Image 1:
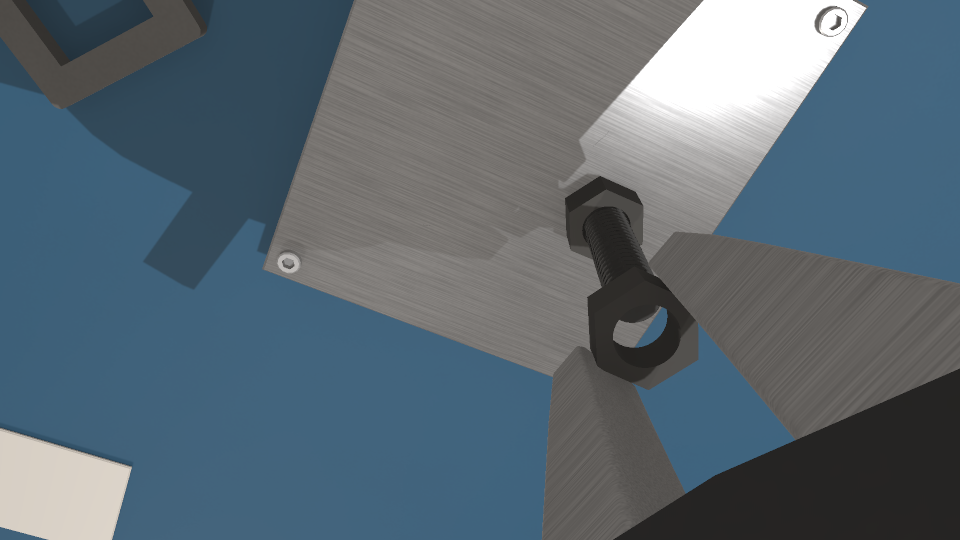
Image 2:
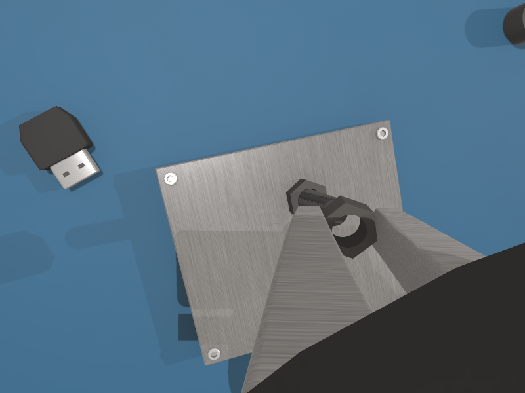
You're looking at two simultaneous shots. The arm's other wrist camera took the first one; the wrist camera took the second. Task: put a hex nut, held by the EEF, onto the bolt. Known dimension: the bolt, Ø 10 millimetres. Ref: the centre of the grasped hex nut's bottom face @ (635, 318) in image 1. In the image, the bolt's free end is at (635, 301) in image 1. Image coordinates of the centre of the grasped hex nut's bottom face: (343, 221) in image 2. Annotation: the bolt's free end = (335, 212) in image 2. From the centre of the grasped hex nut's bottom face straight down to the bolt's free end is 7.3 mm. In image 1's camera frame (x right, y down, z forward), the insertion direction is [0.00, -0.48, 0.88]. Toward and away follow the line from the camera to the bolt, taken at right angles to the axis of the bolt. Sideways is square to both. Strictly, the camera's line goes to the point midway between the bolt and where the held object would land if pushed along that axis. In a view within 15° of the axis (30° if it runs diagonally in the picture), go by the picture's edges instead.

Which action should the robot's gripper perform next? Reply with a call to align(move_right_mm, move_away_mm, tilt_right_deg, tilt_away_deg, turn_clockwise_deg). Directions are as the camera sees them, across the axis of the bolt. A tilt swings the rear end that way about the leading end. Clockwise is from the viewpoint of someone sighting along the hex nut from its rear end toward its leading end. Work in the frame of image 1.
align(1.0, 1.6, -4, 12, 0)

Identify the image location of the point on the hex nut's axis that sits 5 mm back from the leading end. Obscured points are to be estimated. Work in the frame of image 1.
(642, 328)

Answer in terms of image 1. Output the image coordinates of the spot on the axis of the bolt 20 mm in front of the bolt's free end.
(662, 368)

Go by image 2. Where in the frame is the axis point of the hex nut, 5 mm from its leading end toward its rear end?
(346, 227)

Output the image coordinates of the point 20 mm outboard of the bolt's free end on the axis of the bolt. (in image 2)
(360, 223)

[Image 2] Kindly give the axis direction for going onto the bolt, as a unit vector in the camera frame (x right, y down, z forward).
[-0.16, -0.12, 0.98]

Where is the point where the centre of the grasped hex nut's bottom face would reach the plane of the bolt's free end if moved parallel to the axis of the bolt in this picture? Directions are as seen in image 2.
(335, 217)

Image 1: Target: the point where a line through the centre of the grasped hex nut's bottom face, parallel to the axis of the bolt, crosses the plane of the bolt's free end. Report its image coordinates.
(627, 296)

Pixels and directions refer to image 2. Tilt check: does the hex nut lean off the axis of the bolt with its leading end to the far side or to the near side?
Far side

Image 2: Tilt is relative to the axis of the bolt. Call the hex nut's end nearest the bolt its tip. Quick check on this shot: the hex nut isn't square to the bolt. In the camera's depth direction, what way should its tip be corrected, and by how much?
Toward the camera, 5°
